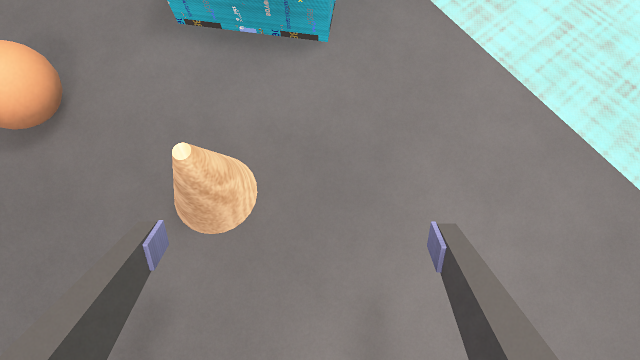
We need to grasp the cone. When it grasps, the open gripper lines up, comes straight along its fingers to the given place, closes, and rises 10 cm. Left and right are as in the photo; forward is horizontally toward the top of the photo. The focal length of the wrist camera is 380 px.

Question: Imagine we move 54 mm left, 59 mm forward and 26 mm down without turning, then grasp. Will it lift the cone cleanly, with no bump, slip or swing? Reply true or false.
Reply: true
